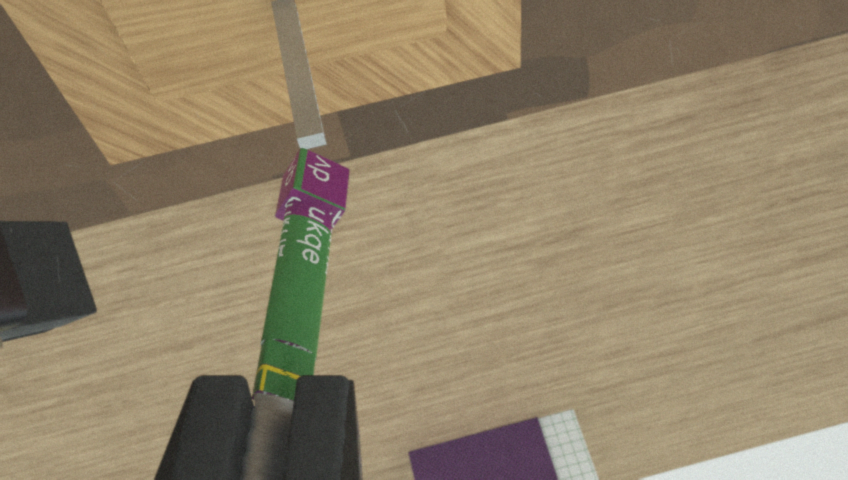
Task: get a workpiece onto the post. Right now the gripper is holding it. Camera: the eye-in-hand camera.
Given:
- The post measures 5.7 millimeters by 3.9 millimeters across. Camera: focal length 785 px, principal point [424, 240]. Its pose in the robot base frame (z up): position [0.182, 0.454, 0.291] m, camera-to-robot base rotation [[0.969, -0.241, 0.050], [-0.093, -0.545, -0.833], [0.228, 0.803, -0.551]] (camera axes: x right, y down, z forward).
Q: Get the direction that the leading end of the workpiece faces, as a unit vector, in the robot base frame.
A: [0.20, -0.22, -0.95]

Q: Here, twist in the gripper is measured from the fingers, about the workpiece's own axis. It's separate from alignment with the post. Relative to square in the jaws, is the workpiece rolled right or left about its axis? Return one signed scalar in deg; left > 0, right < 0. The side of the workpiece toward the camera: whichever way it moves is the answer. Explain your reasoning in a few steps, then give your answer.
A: Across its leading end, its midline runs from [291, 161] to [340, 183]
Square in the fingers, that would run from [289, 172] to [343, 172]
So it's rolled about 32° right
So: -32

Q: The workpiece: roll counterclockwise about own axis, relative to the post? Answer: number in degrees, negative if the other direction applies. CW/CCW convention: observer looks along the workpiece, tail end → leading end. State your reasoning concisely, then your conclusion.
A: Across its leading end, its midline runs from [291, 161] to [340, 183]
Matched to the post, that would run from [289, 175] to [343, 170]
So it's rolled about 38° clockwise
So: -38

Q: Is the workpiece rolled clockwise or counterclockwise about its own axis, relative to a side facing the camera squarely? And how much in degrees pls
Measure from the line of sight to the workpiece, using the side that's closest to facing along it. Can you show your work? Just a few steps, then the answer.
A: Across its leading end, its midline runs from [291, 161] to [340, 183]
Square to the camera, that would run from [289, 168] to [343, 177]
So it's rolled about 19° clockwise
So: 19° clockwise

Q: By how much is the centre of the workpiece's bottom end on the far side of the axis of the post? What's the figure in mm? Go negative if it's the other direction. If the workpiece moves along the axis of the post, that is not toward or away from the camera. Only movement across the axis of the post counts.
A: -4.8

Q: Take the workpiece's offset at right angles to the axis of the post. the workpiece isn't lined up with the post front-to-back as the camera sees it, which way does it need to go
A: back, away from the camera

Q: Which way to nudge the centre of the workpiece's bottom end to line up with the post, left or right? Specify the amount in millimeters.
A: 0.4 mm right

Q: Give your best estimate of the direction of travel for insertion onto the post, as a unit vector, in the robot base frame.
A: [0.00, 0.00, -1.00]

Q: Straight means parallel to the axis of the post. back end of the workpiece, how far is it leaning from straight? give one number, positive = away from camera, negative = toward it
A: -12°

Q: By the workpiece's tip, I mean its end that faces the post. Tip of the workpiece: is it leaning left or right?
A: Right.

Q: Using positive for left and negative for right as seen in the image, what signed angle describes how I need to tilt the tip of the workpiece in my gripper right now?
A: 13°
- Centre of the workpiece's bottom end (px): [316, 172]
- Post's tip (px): [311, 141]
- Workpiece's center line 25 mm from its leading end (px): [302, 261]
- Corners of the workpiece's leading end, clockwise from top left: [301, 145], [351, 168], [330, 197], [281, 176]
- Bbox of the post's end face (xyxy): [296, 132, 326, 150]
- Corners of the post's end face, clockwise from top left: [296, 138], [322, 132], [326, 144], [301, 150]
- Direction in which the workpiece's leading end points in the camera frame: [0.00, -0.70, 0.72]
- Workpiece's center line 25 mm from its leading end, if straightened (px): [336, 274]
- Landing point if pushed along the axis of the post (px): [307, 126]
